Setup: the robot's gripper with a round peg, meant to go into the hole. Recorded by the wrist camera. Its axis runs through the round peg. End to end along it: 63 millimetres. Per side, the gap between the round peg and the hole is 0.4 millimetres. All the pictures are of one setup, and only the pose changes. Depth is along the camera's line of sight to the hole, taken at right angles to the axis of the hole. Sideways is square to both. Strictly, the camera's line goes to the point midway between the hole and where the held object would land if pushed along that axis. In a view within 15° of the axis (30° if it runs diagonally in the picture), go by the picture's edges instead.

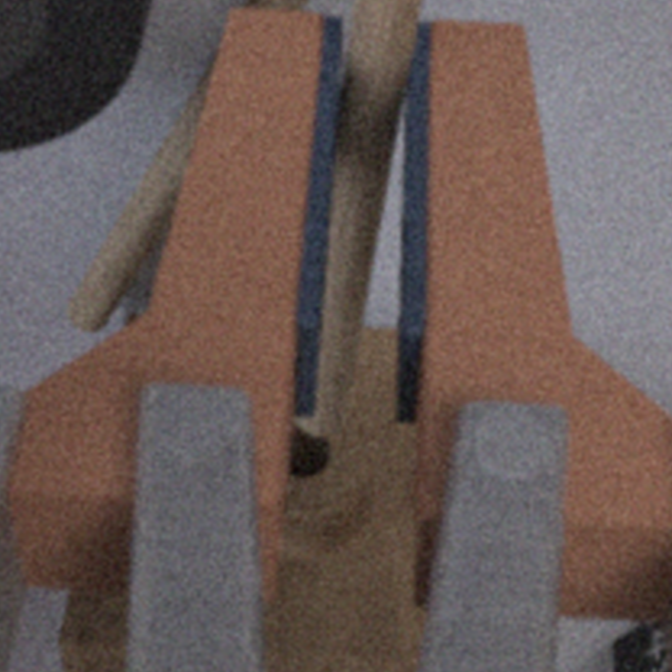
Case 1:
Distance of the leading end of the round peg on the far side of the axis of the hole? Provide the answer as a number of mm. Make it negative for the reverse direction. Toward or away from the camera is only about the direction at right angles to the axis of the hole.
0.5
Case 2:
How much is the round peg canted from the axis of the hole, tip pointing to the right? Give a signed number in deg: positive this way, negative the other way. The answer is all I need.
-4

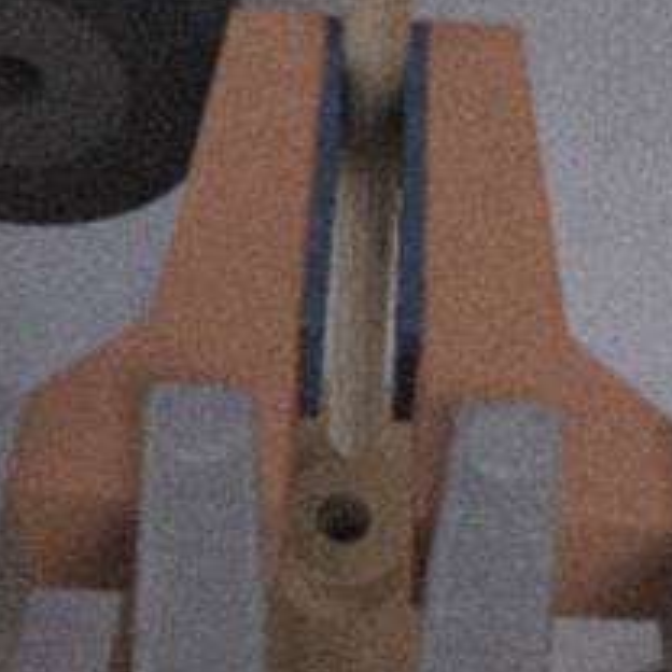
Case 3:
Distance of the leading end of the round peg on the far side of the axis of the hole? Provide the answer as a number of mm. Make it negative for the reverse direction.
0.3
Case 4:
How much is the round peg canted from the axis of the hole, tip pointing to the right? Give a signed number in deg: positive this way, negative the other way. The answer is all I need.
3

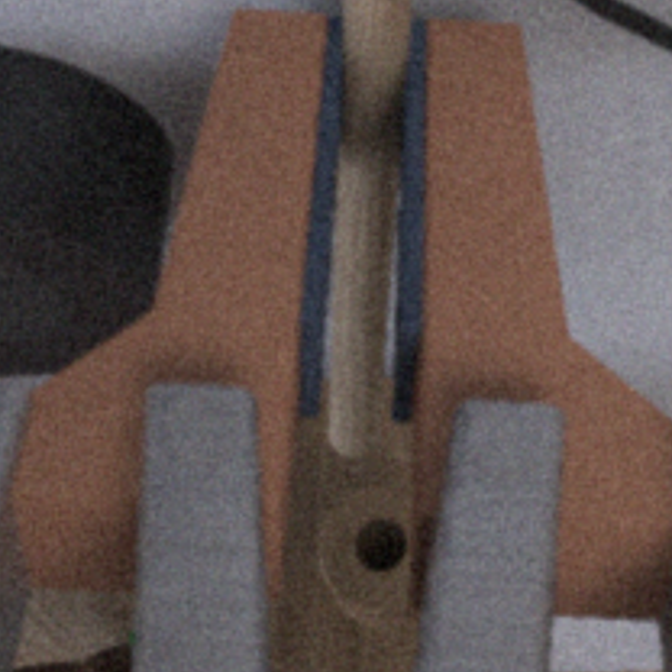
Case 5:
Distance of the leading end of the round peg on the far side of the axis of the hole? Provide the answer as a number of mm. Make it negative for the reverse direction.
2.9
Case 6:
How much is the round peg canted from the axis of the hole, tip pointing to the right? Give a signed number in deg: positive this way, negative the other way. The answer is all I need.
-14

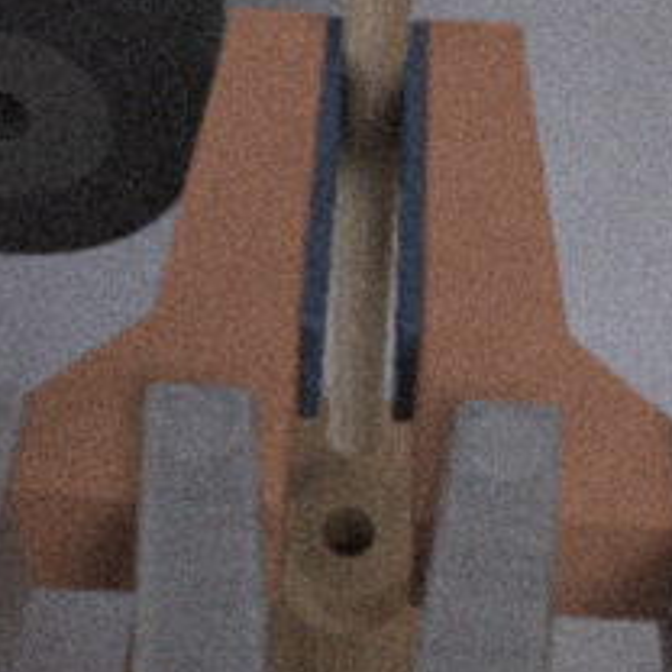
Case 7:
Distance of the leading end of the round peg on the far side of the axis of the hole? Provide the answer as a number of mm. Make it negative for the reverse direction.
0.0
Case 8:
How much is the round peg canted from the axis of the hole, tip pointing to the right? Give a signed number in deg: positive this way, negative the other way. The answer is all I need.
0

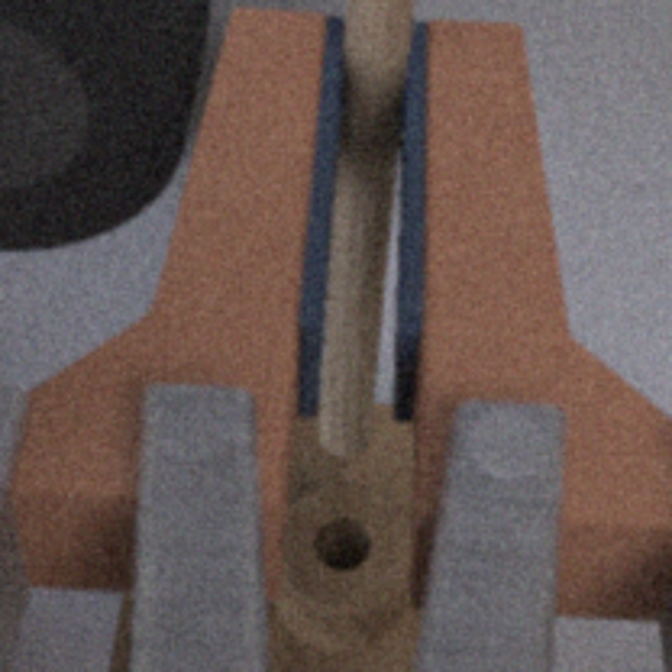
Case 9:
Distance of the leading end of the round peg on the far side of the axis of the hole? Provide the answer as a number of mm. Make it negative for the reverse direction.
5.4
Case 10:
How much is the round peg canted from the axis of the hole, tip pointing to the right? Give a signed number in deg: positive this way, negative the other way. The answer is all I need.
-1

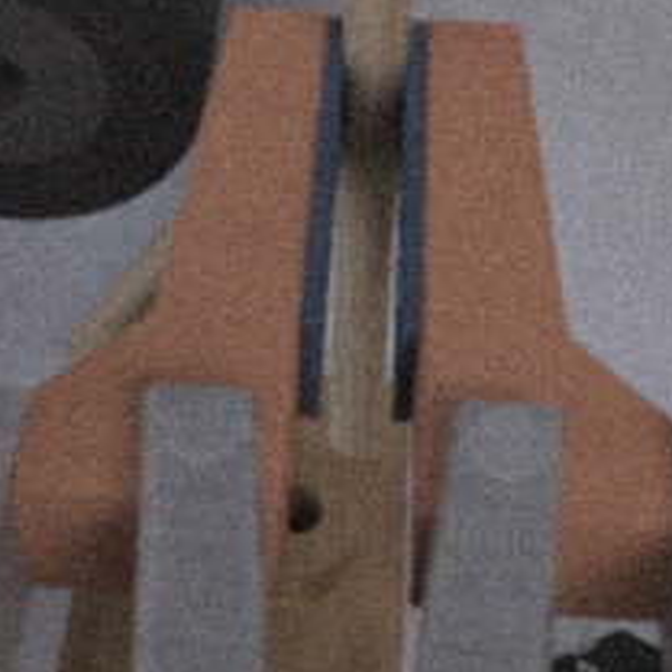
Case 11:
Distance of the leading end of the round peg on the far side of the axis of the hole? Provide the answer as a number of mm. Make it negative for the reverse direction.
-1.4
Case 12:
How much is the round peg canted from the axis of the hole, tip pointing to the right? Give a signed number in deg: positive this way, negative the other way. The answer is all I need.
6

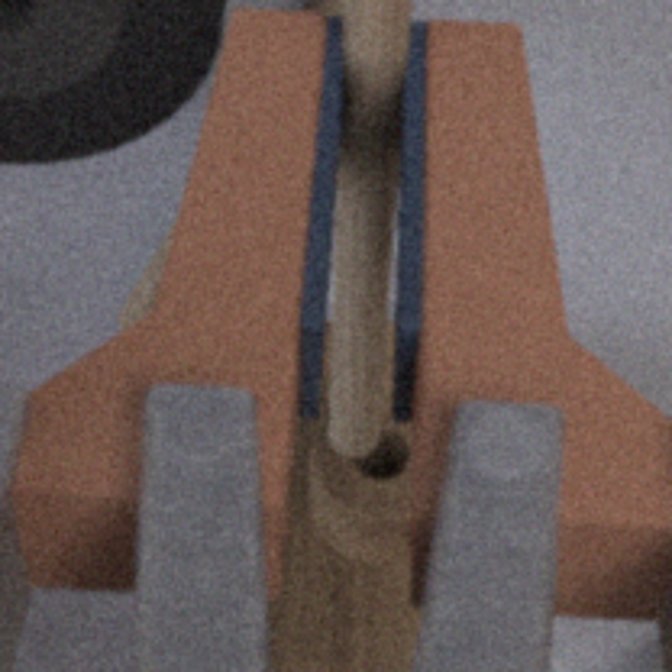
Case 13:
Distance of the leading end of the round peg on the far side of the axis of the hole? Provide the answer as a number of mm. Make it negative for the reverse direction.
0.4
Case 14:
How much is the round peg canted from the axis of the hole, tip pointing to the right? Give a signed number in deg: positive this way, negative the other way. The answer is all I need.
0

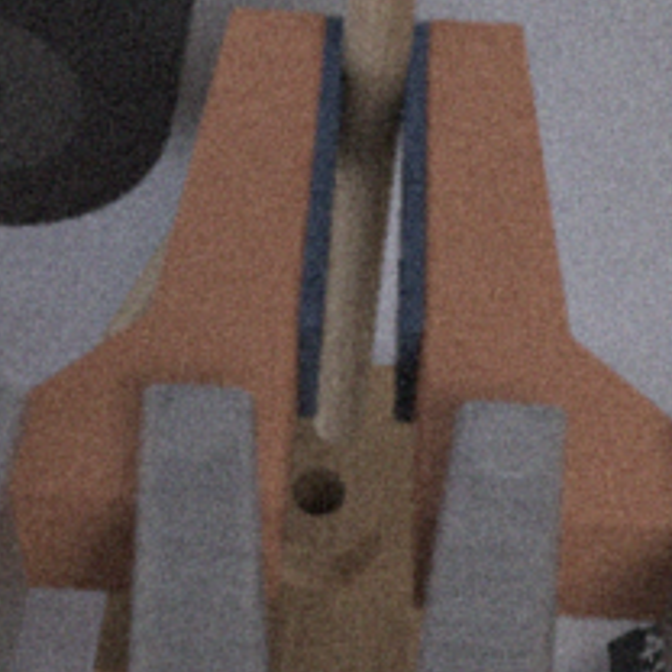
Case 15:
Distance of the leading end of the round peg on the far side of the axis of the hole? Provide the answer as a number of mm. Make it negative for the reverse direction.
-3.8
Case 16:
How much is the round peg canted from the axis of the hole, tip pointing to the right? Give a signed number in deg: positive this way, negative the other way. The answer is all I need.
-2
